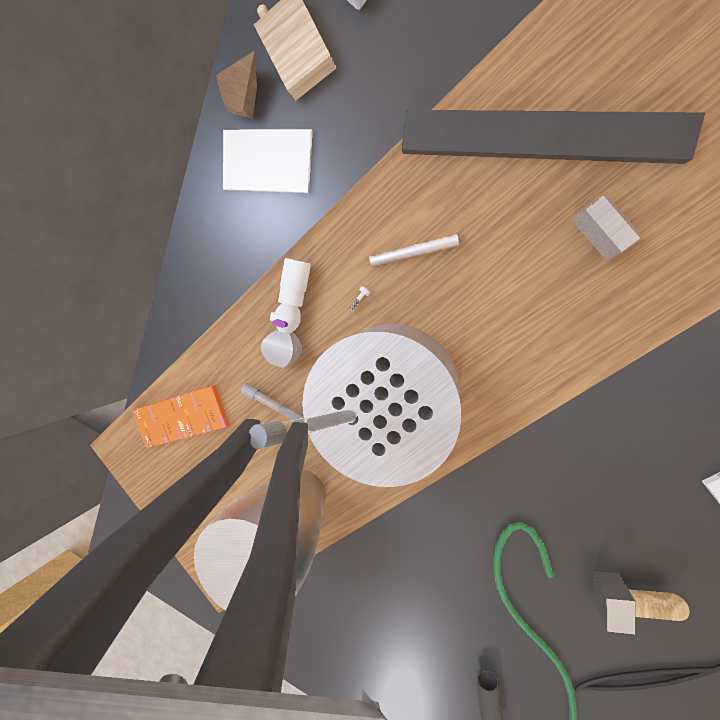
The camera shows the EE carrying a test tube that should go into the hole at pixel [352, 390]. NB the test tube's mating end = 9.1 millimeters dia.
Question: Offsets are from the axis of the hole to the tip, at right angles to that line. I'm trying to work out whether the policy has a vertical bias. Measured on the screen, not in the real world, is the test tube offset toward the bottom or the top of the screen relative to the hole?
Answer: Bottom
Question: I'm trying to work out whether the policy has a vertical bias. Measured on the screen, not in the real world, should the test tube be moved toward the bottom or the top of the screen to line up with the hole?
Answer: Top
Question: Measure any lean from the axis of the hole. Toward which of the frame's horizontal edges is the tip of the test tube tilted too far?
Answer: Toward the bottom edge
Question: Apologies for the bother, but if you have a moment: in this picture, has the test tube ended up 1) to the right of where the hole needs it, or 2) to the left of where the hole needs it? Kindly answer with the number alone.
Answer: 1
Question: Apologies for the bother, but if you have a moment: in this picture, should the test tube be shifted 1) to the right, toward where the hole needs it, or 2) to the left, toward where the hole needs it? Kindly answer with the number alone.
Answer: 2
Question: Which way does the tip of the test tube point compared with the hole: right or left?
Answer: Right
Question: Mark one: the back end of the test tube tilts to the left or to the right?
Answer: left
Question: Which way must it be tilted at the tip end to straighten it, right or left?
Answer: left
